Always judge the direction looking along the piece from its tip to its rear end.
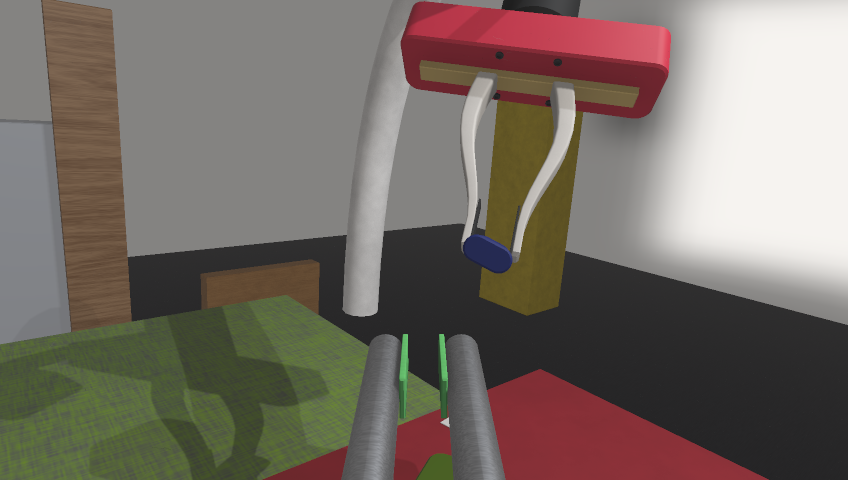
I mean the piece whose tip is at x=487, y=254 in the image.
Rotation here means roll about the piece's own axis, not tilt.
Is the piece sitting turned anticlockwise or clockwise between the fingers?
Clockwise

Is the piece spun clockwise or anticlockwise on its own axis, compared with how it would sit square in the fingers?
Clockwise
